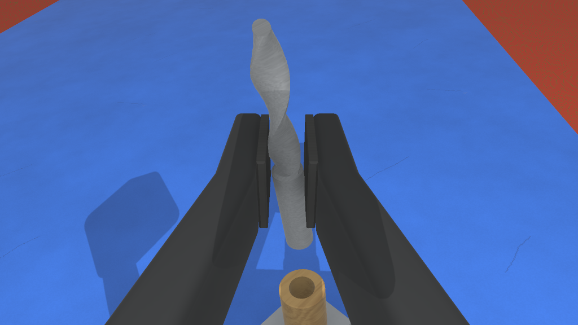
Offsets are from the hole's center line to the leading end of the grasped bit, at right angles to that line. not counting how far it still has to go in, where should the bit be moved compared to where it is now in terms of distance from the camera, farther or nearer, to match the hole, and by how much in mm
farther, 2.5 mm
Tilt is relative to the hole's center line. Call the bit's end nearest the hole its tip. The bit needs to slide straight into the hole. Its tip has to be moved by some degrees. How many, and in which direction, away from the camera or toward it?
5.4 degrees, toward the camera.
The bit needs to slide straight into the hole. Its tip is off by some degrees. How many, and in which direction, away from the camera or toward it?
5.4 degrees, away from the camera.
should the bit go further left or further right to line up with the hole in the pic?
further left
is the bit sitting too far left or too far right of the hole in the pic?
too far right
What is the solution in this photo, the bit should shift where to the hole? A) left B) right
A
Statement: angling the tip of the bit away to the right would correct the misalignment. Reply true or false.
false
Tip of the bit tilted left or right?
Right
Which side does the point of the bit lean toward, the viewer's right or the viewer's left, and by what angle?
The viewer's right, 2.6°
